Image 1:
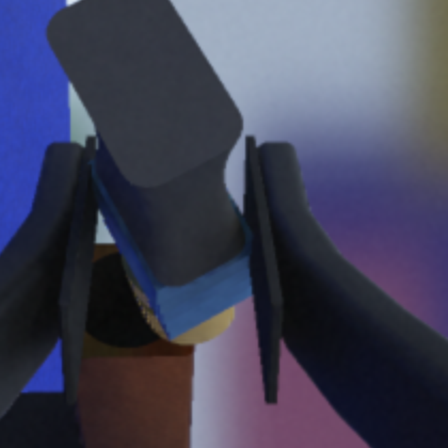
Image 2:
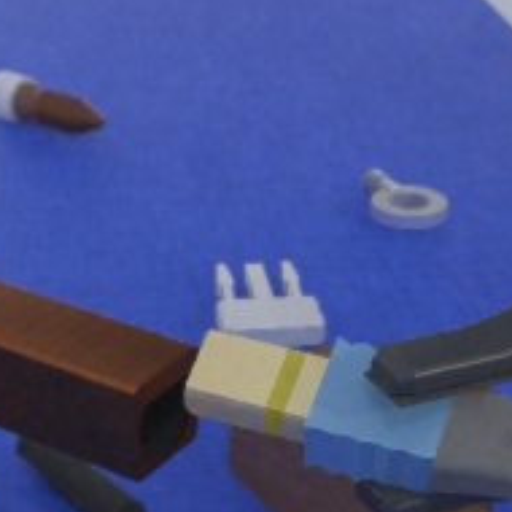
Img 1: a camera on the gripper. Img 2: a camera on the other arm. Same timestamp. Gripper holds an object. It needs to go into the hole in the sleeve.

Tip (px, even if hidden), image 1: [189, 296]
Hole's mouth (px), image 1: [128, 298]
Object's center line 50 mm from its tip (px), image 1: [163, 173]
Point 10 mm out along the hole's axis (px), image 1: [125, 264]
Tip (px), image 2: [198, 371]
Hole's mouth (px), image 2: [167, 414]
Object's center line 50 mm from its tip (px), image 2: [496, 447]
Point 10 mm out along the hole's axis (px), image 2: [216, 432]
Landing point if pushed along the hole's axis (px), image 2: [175, 363]
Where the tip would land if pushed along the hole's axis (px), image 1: [189, 312]
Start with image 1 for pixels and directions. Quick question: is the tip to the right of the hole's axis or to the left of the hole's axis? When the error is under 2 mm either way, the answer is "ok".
Right
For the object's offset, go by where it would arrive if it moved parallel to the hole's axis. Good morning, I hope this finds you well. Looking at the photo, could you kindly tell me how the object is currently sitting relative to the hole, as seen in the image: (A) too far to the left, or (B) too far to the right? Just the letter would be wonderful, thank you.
B
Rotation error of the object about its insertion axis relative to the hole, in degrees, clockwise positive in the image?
-27
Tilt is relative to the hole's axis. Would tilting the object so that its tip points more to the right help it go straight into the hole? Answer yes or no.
no
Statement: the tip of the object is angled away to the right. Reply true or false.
true
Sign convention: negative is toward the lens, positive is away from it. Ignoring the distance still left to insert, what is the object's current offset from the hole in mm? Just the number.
-2
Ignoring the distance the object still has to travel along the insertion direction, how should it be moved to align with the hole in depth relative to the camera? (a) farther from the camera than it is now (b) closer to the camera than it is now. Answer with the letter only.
a
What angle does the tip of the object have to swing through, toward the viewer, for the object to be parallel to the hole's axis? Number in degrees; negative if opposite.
14
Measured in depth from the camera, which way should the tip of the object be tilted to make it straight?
Toward the camera
